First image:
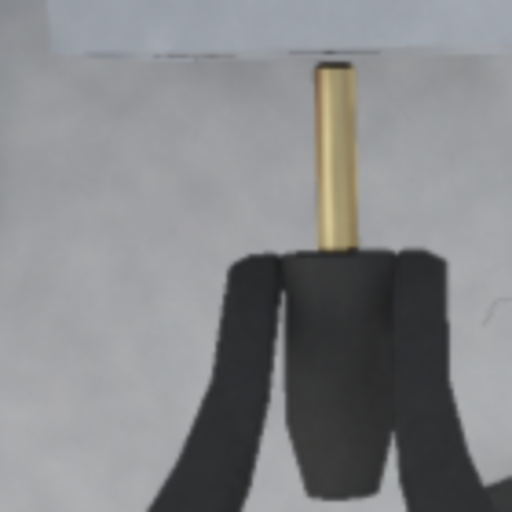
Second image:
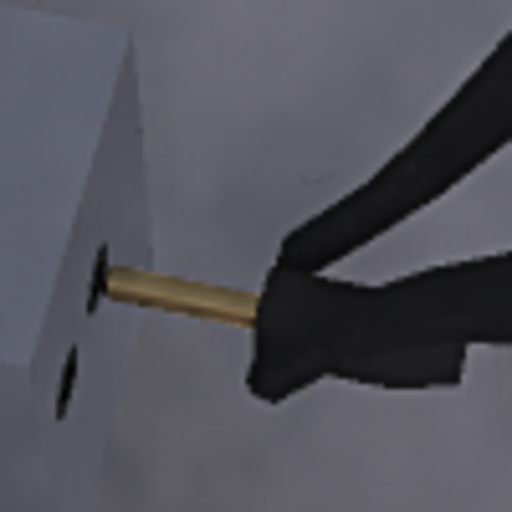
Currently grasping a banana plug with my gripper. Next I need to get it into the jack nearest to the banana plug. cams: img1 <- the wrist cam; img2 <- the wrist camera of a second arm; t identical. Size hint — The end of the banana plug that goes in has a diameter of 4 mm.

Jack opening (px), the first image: [334, 52]
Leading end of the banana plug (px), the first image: [334, 62]
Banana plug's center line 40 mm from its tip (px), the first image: [342, 488]
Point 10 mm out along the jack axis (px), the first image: [336, 158]
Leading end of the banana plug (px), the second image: [106, 280]
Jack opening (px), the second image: [97, 279]
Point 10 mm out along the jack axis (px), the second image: [184, 297]
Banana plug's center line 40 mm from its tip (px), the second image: [460, 354]
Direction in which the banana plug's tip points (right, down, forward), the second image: [-0.96, -0.17, 0.21]
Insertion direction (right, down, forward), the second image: [-0.96, -0.17, 0.21]
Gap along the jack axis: 0.9 mm
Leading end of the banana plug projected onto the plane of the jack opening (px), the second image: [97, 279]
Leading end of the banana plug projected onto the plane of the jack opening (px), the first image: [334, 52]
